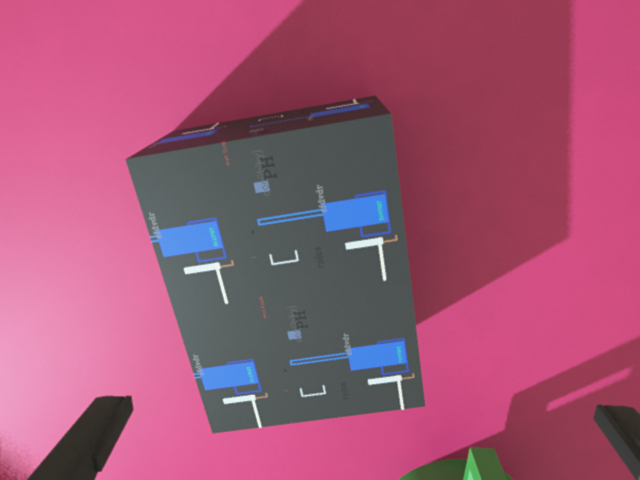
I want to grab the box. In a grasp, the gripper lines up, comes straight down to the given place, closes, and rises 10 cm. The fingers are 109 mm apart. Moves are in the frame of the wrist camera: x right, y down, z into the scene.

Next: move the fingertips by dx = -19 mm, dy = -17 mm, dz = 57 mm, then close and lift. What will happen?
The fingers miss it, and close on air.

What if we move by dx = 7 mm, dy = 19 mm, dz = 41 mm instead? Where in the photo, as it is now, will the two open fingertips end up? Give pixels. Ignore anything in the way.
(203, 419) and (546, 426)

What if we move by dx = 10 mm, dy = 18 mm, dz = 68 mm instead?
(227, 391) and (521, 397)

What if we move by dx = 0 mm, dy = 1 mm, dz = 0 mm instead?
(133, 406) and (594, 415)

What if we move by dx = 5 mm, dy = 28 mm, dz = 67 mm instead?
(213, 418) and (508, 424)

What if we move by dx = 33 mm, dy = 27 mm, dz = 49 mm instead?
(284, 435) and (612, 441)

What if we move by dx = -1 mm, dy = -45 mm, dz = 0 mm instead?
(130, 214) and (591, 222)

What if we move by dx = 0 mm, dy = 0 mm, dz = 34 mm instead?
(174, 366) and (532, 372)
